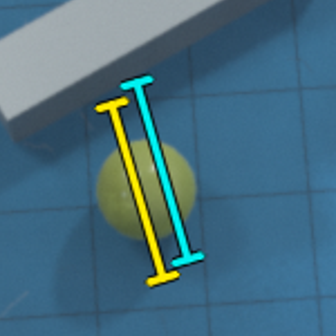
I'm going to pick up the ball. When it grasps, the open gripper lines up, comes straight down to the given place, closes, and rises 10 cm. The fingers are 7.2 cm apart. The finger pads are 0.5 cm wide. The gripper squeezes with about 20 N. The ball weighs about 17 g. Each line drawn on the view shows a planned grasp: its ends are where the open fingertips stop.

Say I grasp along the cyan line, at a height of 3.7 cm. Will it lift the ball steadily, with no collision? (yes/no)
no
